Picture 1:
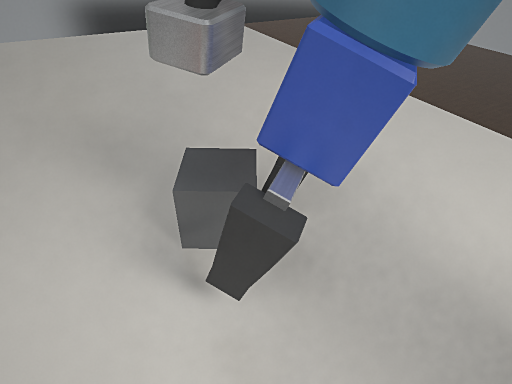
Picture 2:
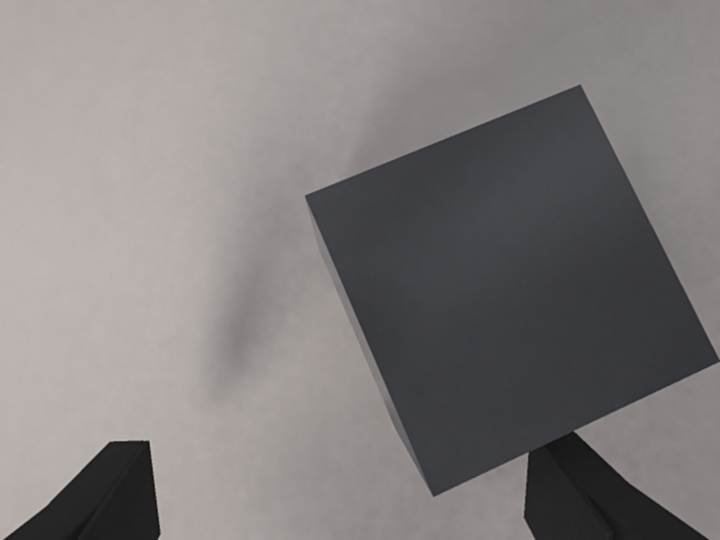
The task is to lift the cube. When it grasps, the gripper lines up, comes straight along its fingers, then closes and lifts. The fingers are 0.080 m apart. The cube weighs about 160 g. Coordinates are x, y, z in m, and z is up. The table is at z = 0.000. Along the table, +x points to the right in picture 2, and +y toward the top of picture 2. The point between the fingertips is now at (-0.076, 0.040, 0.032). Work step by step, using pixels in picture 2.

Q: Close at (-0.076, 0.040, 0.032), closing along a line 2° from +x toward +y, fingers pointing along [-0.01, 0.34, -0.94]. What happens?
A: Open fingertips: (155, 487) and (526, 472)
Their height above the table: 0.032 m
Way in: clear.
The fingers overlap it by 0.019 m from their tips.
They only catch its edge, so the first finger pushes it aside.
Answer: A finger catches its edge, and pushes it aside.
